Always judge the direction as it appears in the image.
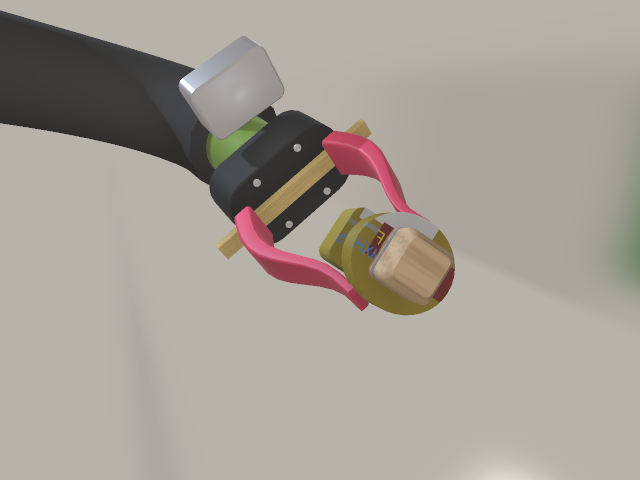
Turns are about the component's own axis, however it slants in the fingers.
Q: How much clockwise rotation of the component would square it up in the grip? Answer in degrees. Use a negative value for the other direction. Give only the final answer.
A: 15.8
